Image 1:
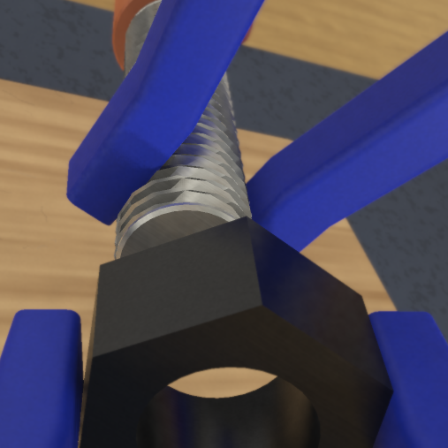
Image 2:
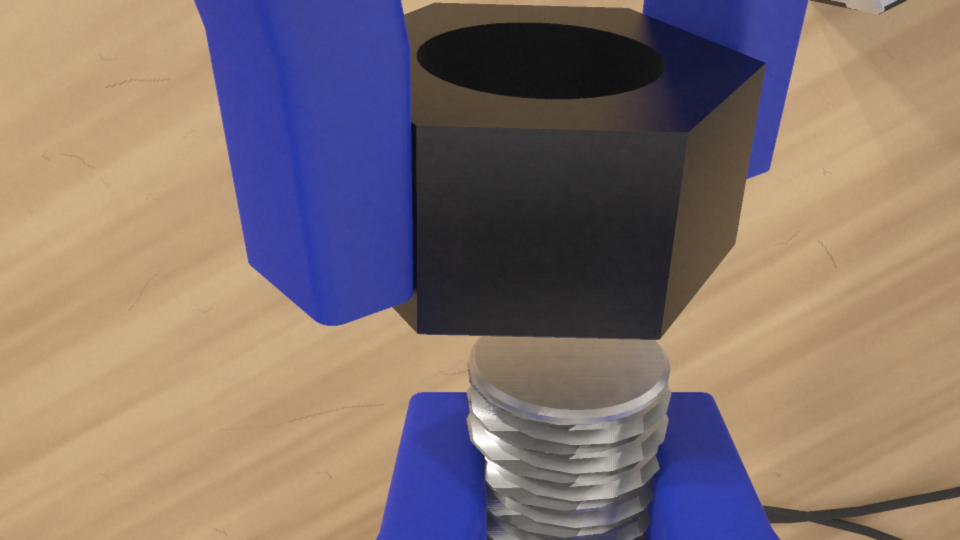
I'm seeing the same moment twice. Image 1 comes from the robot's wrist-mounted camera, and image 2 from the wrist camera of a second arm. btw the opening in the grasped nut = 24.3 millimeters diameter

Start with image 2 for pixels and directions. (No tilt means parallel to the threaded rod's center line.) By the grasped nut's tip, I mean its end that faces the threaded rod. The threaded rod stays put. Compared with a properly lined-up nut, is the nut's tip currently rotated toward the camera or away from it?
The tip is rotated 1.6° away from the camera.

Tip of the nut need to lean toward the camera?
Yes

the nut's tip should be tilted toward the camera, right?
yes

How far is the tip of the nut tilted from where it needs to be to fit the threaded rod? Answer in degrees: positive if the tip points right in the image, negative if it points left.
-1.7°

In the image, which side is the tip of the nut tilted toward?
Left

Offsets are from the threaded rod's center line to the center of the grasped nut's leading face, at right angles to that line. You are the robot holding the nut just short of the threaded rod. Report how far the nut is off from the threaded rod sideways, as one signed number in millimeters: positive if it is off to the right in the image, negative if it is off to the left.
-4.9 mm

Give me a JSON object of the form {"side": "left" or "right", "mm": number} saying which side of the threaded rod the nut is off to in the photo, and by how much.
{"side": "left", "mm": 4.9}

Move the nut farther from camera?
Yes

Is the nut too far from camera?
No
